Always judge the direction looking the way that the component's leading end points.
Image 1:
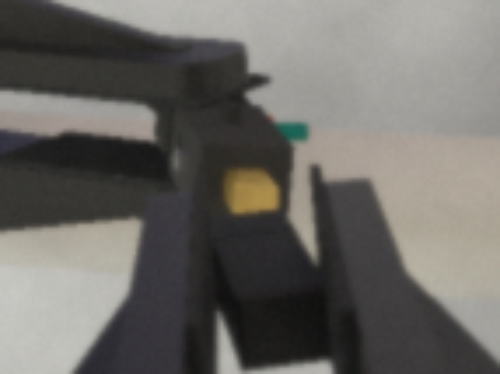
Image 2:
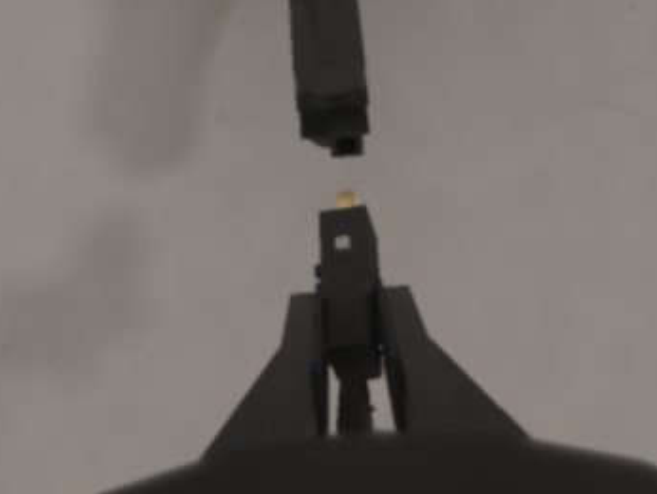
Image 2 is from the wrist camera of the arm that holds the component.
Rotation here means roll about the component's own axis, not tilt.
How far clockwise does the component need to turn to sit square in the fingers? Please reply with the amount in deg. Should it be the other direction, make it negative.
+10
